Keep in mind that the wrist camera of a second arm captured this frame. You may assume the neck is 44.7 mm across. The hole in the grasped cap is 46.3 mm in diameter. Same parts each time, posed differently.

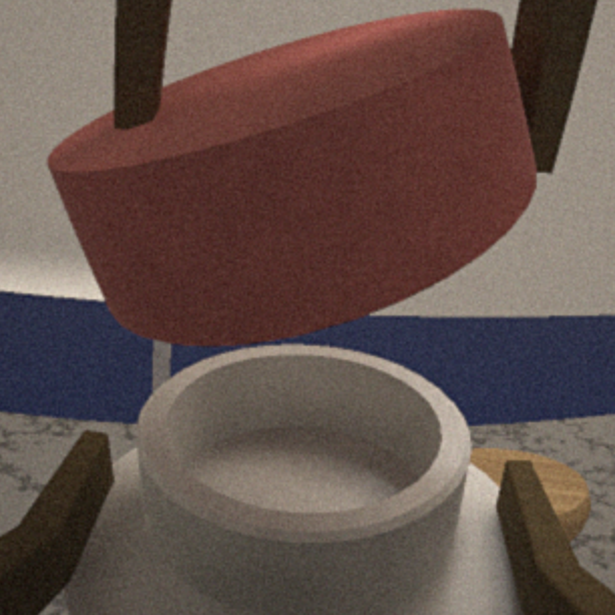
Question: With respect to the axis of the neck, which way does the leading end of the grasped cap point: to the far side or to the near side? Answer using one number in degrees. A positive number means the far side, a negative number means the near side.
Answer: 3
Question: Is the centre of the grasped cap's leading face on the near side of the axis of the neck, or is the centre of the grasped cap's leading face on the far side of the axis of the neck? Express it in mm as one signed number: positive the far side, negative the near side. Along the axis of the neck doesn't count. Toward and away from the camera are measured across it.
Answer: -2
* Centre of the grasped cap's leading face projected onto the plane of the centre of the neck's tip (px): (306, 431)

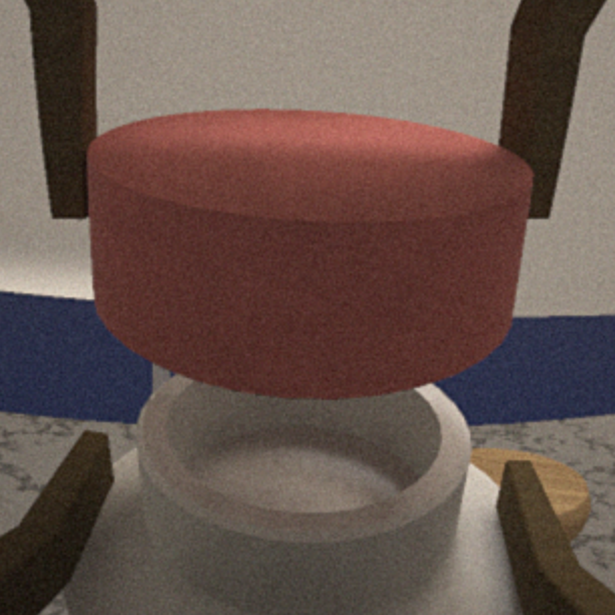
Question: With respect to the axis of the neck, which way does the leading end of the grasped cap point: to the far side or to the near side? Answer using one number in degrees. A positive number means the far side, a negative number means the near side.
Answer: 0
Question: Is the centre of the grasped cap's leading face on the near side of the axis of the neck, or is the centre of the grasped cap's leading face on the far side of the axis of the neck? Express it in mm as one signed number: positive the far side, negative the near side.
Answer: 0
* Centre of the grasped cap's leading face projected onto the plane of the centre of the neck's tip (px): (299, 419)

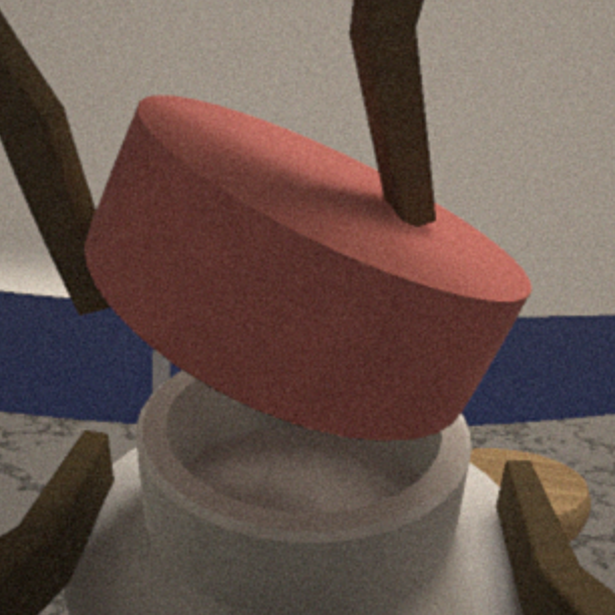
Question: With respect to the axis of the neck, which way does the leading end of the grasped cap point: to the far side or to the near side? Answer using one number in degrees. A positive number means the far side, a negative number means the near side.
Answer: -3
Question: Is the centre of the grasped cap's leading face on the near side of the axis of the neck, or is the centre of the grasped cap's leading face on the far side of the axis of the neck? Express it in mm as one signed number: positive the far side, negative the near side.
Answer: 1
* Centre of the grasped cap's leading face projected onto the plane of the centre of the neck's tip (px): (278, 418)

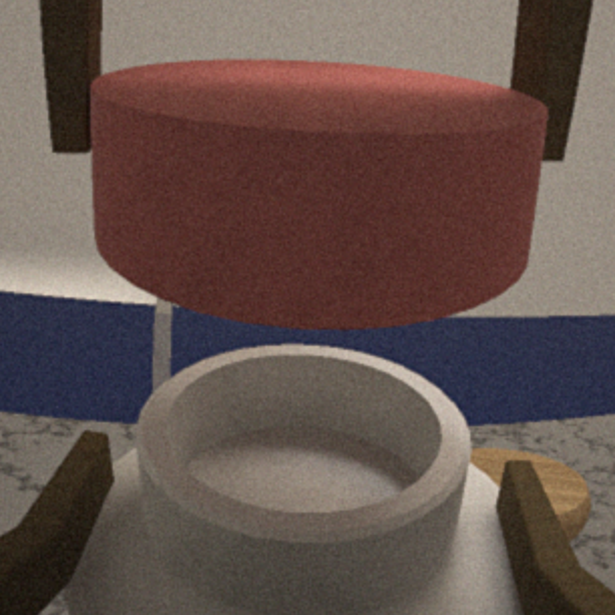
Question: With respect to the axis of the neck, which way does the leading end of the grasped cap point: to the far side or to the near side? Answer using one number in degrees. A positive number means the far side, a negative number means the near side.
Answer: 0
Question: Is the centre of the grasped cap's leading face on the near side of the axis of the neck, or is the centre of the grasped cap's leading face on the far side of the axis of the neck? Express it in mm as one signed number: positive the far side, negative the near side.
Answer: 0
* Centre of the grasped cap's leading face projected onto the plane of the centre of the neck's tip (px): (304, 421)

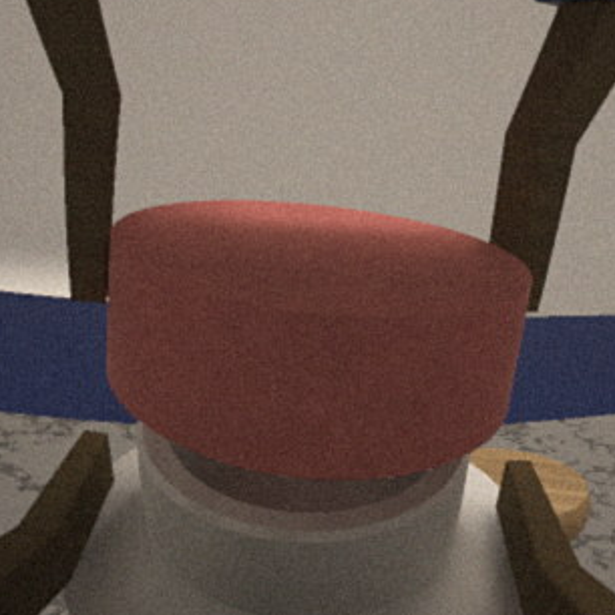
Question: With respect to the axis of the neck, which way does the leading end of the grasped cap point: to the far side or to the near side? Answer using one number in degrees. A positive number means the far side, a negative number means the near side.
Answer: -7
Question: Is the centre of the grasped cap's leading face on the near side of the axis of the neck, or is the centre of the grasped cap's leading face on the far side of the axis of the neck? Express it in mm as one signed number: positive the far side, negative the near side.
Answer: -1
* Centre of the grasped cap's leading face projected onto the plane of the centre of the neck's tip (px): (306, 424)

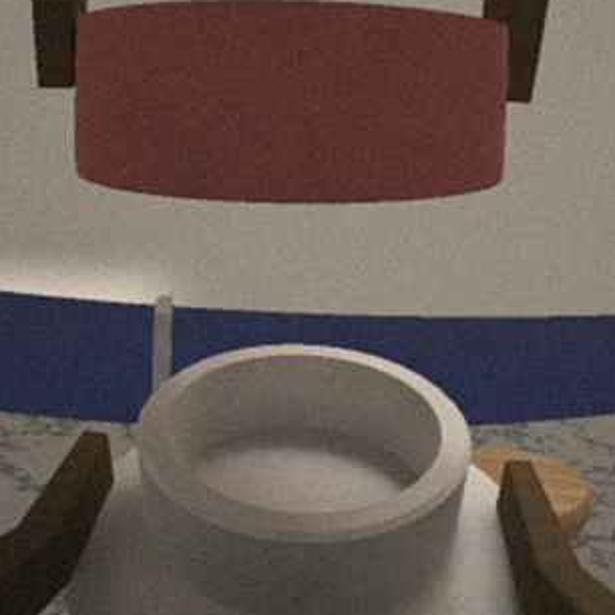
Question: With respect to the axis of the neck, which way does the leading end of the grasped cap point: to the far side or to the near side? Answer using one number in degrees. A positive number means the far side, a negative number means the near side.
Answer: -8
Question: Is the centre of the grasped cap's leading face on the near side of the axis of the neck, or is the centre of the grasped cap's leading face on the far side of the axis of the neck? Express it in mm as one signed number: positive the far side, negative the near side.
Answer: 3
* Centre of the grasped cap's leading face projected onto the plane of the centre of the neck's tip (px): (281, 407)

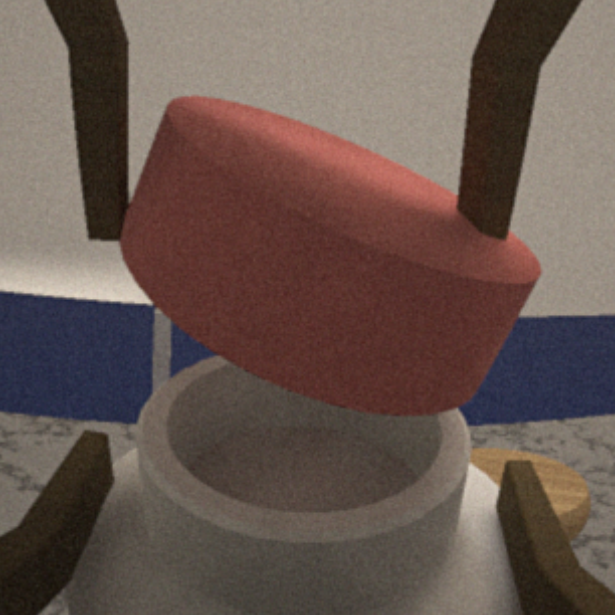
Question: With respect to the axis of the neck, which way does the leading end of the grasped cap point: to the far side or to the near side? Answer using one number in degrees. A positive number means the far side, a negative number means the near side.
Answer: -2
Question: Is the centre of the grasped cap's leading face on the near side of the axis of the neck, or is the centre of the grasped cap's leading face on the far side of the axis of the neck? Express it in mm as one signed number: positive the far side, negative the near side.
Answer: 6
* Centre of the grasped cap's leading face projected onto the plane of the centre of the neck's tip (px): (301, 397)

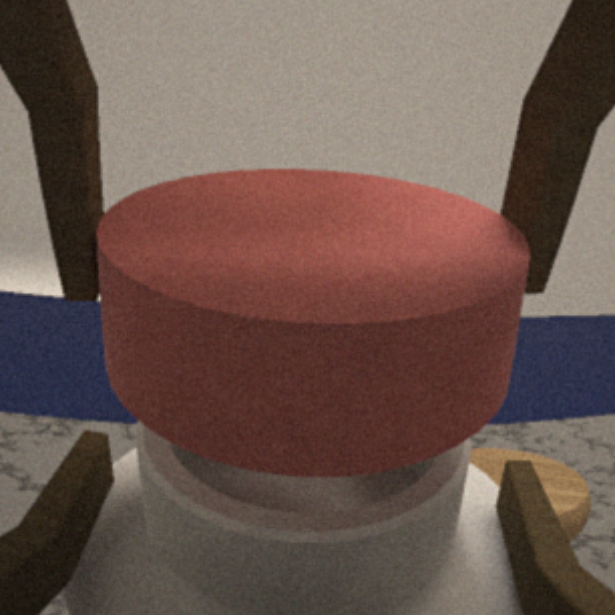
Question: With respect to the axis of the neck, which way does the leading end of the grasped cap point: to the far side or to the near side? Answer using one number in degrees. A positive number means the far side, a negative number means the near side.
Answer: 0
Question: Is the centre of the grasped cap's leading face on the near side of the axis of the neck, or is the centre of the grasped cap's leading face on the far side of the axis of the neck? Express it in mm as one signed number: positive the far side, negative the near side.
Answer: 0
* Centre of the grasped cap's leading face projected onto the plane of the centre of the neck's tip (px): (305, 420)
